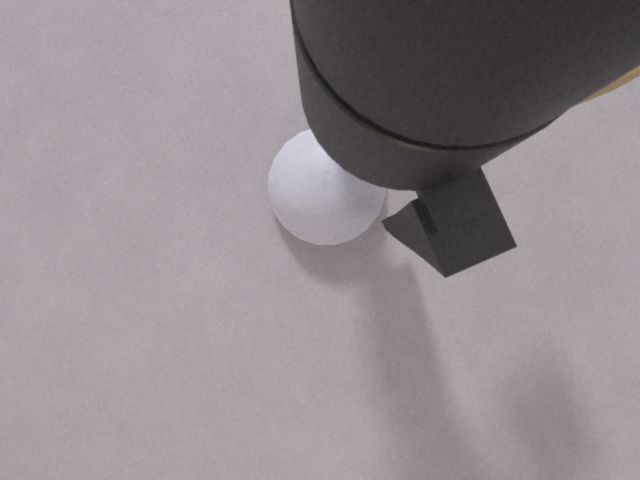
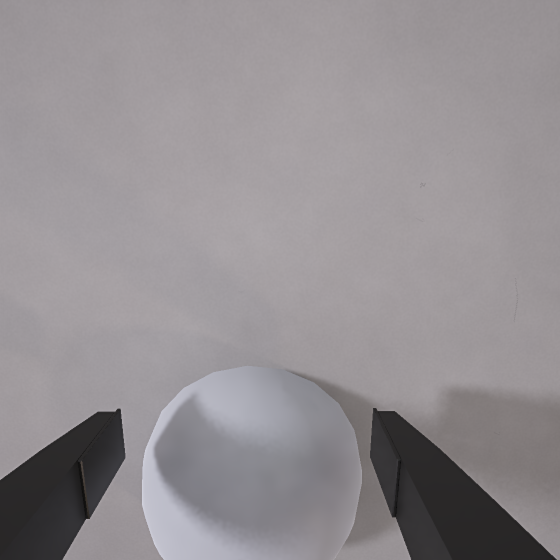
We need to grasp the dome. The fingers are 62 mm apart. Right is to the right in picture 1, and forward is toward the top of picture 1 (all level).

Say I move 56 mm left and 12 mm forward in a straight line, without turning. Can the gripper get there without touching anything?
No.
